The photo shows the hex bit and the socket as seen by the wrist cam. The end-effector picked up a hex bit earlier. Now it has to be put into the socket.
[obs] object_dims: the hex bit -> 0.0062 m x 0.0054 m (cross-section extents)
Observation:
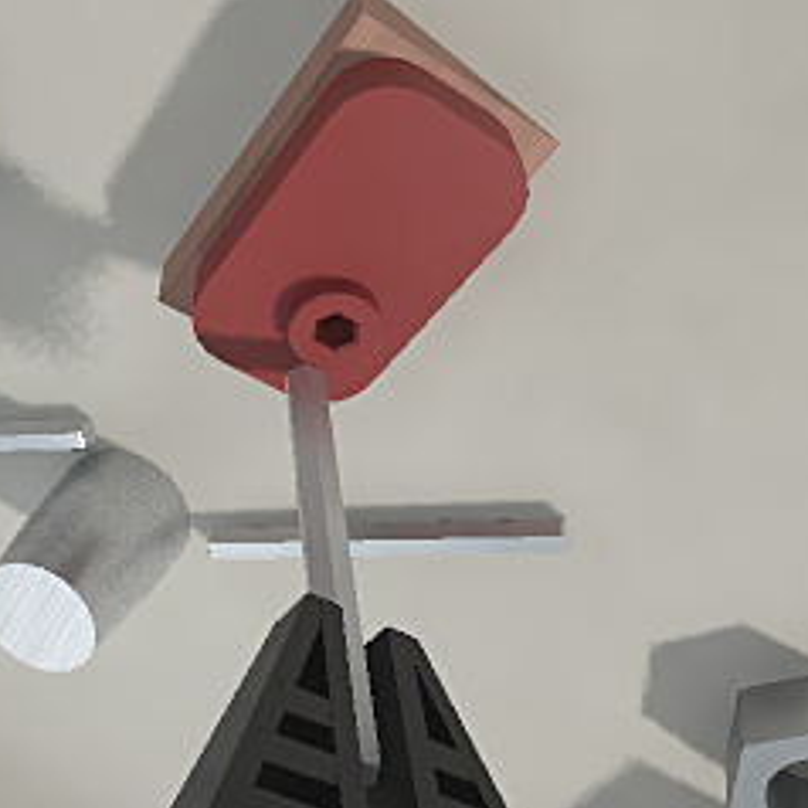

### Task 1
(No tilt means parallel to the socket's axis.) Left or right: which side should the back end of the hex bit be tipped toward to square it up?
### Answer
Left
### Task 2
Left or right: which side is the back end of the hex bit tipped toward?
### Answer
Right
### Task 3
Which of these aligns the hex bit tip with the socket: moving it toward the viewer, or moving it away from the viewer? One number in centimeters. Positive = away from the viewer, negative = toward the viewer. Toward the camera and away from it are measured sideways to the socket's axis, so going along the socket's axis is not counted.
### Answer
-0.75
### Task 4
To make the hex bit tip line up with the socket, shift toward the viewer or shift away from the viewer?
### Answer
Toward
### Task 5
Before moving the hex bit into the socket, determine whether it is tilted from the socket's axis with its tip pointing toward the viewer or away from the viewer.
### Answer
Toward
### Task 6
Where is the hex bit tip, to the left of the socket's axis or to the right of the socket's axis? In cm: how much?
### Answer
Left, 0.48 cm
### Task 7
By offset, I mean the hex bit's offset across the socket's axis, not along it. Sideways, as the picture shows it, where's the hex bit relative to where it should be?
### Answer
Too far left
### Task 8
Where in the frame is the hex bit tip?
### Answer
[304, 378]
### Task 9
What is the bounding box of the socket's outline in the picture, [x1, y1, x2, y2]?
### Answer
[314, 316, 356, 351]
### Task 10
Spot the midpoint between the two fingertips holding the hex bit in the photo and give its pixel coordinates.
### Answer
[346, 631]
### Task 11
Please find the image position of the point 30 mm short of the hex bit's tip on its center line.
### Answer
[323, 533]
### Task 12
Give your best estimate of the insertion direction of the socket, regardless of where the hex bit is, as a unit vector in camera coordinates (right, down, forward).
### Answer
[0.00, -0.62, 0.78]
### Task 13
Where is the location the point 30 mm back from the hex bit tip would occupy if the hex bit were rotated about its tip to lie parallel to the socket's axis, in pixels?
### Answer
[310, 528]
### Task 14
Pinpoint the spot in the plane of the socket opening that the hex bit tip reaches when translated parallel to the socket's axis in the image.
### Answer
[304, 376]
